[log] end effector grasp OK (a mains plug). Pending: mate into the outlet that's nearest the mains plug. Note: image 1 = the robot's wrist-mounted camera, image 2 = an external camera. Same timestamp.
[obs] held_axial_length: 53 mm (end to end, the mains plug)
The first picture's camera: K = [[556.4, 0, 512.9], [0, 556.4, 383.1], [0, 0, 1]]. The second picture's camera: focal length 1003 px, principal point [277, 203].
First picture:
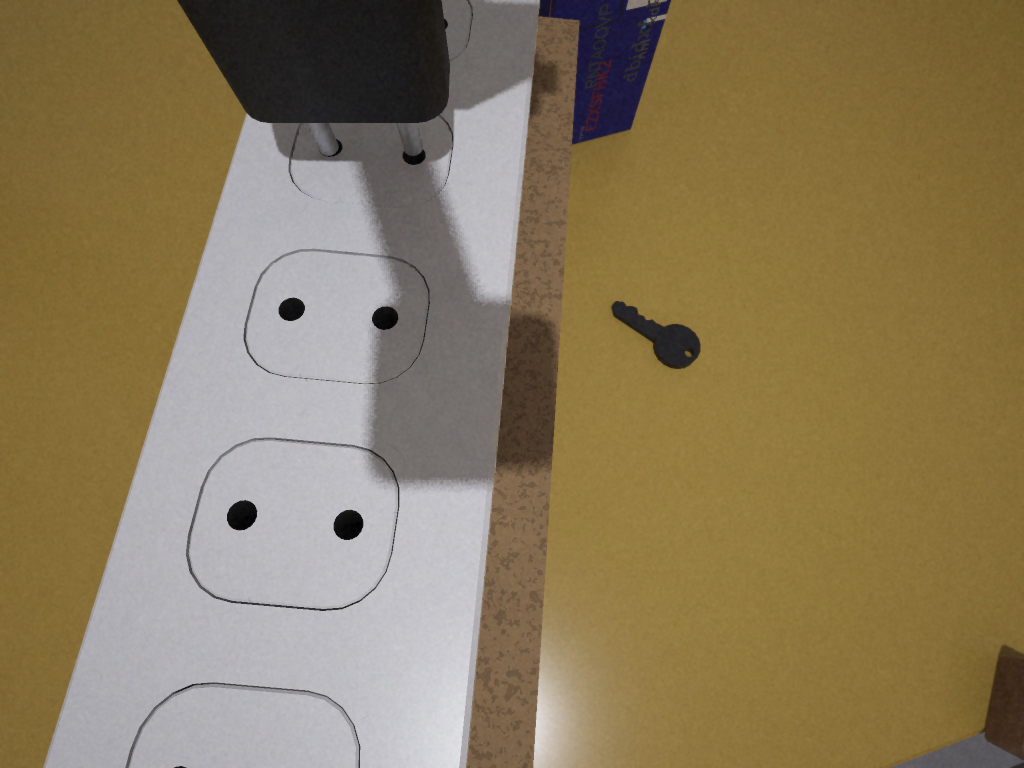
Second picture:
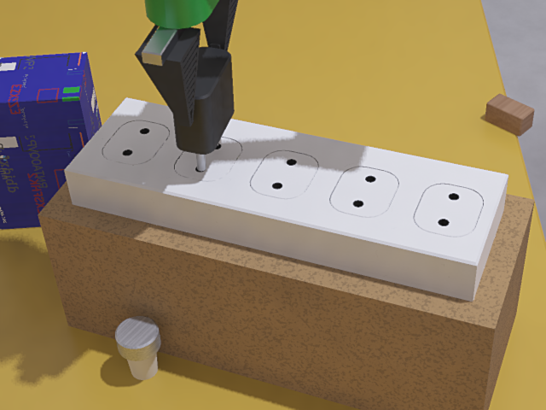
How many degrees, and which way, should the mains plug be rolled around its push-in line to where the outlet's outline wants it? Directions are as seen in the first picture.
4.9° clockwise.
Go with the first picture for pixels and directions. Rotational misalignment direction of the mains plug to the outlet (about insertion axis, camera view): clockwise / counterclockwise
counterclockwise
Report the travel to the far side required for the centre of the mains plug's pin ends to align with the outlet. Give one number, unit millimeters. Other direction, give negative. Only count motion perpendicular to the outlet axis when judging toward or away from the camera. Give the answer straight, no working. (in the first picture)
0
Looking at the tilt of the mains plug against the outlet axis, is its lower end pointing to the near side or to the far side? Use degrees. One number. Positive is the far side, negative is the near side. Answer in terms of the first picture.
2.0
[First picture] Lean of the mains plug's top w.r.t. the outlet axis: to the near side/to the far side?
near side
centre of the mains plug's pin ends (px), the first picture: [371, 149]
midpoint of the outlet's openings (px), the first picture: [372, 151]
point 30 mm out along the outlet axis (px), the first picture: [338, 28]
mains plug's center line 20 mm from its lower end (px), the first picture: [346, 77]
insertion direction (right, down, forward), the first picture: [-0.04, 0.33, 0.94]
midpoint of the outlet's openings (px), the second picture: [208, 157]
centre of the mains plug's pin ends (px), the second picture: [208, 156]
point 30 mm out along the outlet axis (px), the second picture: [202, 108]
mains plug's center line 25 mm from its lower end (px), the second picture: [205, 117]
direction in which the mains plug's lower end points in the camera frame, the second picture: [0.01, 0.72, 0.70]
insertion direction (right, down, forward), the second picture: [0.05, 0.75, 0.66]
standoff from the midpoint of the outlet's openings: 1 mm
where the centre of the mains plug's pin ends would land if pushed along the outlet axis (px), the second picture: [208, 157]
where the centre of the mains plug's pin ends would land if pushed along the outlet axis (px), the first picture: [372, 151]
